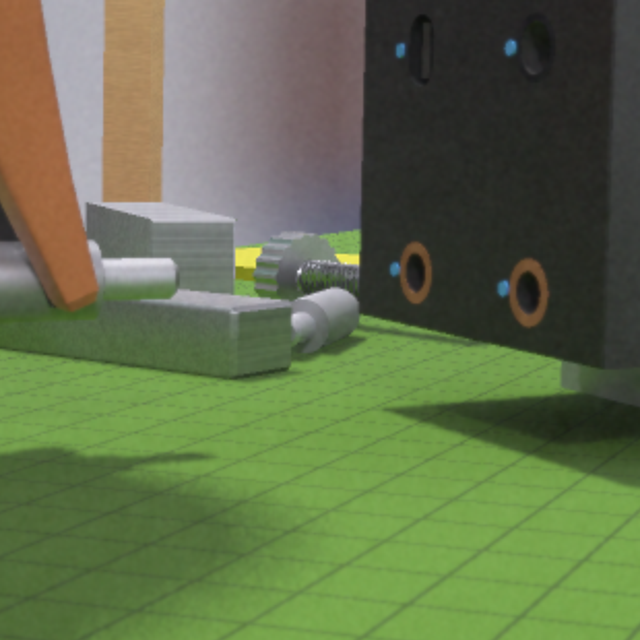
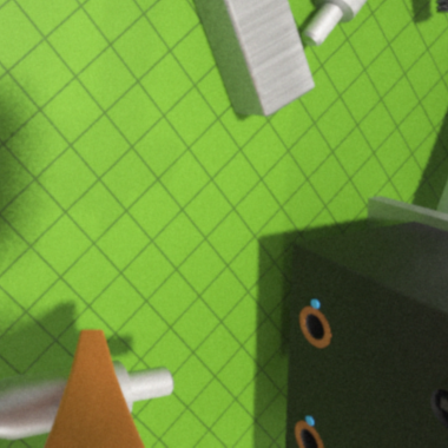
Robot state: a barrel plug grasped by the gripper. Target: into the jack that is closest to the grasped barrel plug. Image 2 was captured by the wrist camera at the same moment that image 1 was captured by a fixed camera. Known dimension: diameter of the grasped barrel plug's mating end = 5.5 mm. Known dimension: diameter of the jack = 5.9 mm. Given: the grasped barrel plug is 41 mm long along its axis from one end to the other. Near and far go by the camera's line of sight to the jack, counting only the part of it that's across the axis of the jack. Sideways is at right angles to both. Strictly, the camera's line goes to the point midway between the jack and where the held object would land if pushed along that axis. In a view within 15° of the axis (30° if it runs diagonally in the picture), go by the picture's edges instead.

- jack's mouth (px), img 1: (415, 272)
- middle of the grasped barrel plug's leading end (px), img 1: (175, 278)
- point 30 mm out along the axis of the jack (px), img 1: (227, 278)
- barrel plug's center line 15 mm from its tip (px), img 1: (61, 280)
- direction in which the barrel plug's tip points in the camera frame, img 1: [0.86, -0.01, 0.52]
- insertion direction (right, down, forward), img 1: [0.81, -0.02, 0.58]
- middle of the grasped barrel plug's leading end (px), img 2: (168, 379)
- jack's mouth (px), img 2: (314, 326)
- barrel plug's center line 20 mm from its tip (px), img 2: (79, 395)
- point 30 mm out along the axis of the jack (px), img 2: (204, 354)
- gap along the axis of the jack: 39.0 mm
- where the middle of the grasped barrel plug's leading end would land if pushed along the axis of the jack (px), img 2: (315, 341)
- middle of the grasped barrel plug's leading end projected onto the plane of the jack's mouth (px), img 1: (426, 271)

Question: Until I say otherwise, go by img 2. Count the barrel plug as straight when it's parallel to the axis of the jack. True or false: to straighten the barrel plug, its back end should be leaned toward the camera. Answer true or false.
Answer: false

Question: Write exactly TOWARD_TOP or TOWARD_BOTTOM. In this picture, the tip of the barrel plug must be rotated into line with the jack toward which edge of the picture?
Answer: TOWARD_TOP

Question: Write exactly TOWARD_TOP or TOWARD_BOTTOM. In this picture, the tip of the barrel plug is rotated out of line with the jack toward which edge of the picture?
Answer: TOWARD_BOTTOM

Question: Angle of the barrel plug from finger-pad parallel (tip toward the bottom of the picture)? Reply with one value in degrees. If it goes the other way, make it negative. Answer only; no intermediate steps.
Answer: 5

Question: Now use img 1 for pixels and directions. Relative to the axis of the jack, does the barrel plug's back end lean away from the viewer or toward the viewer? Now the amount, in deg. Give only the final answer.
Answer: 5° away
